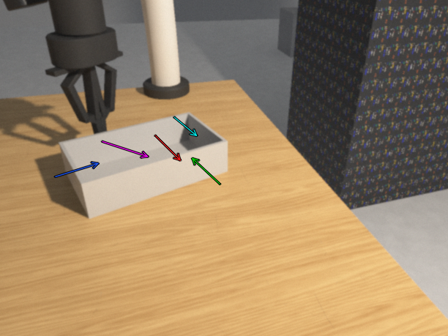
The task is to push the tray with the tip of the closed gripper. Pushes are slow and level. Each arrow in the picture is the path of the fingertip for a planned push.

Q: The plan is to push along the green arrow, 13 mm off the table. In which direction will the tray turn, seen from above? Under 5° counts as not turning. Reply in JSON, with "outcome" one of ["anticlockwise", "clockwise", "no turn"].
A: {"outcome": "anticlockwise"}
